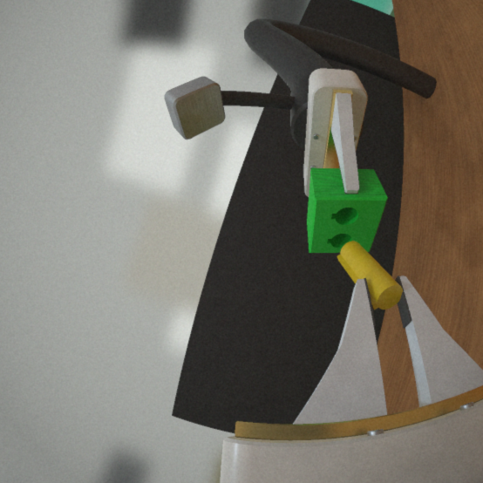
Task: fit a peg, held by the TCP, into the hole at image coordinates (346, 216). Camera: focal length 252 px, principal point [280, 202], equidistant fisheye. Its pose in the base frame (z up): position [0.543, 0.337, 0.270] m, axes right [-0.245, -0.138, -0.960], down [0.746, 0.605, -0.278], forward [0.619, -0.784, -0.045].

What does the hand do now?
Tilt the peg's back end 17° to the left and 19° away from the viewer, pivoting on its leading end. Twist it 23° clockwise, as seen from its back end. Shift the peg 2.3 mm to the right and 11.7 mm toward the viewer. Then guide it straight in.
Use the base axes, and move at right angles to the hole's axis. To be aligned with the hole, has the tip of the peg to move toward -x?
Yes
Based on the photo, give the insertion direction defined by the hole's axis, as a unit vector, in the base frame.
[0.00, -0.99, 0.12]
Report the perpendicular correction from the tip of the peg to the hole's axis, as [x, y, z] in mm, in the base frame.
[-11.0, 0.6, 4.6]
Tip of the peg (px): [350, 251]
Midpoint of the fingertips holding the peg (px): [379, 281]
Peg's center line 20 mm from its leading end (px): [365, 268]
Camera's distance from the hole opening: 15.4 cm
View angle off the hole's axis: 44°
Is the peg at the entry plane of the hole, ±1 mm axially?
No
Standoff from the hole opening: 17.6 mm
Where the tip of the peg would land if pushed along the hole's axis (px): [346, 230]
